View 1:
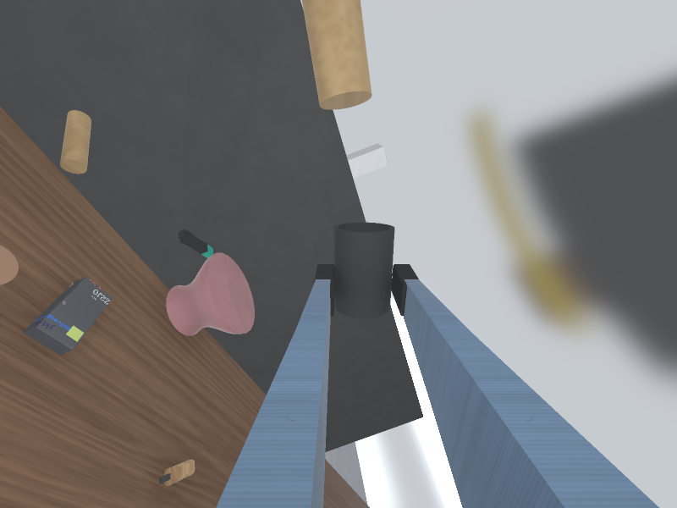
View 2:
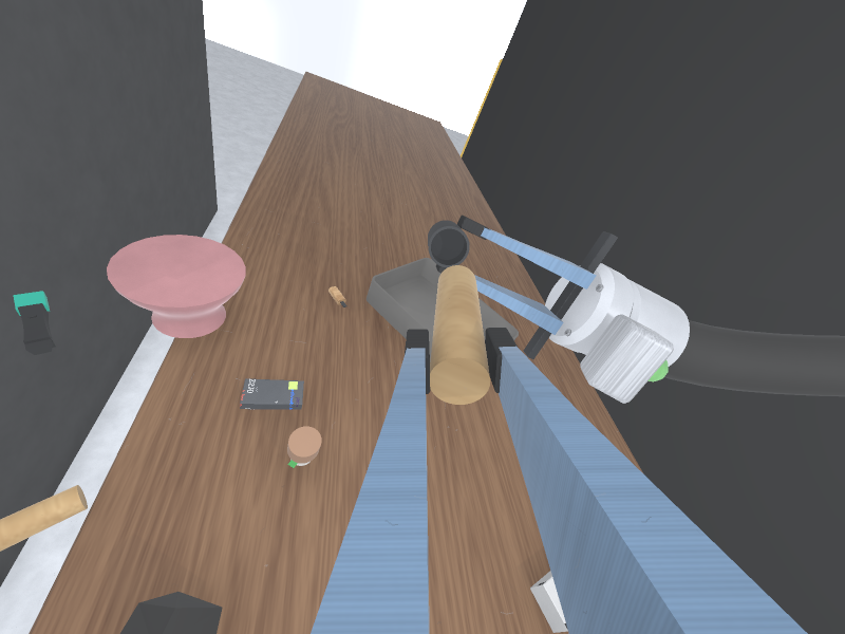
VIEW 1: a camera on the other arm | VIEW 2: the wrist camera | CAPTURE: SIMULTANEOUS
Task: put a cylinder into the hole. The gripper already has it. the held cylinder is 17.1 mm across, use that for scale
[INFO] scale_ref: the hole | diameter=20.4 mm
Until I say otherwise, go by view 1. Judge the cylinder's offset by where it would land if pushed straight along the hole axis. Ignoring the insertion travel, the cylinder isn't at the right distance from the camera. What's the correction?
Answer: Move it farther from the camera.
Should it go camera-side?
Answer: No.
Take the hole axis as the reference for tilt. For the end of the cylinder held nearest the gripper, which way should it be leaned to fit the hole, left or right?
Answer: right
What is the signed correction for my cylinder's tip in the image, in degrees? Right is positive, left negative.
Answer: -9.7°
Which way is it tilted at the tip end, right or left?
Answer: right
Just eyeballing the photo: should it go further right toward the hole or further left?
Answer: It should go further right.
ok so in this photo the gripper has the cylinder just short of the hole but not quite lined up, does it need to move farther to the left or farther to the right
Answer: farther to the right
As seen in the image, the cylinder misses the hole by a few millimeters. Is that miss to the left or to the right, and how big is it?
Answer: To the left, 7 mm
